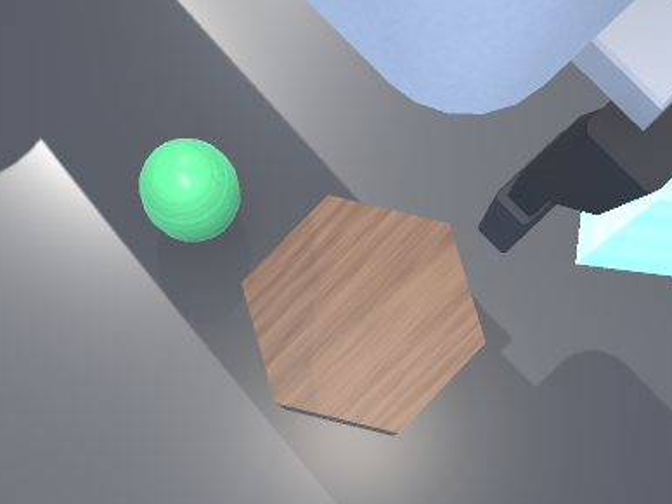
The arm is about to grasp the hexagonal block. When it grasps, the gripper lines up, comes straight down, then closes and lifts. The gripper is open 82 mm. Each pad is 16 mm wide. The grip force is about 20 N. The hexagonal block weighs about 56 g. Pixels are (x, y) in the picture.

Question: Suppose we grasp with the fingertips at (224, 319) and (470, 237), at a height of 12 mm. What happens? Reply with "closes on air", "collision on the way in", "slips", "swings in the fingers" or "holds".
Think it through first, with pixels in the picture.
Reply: Way in: clear.
The fingers overlap it by 15 mm from their tips.
Width at the pads: 63 mm
Once gripped, the pads press on it head-on.
Weight: about 56 g
Center of mass: (362, 322), 15 mm horizontally from the middle of where it's gripped
The pads can hold that.
Answer: holds
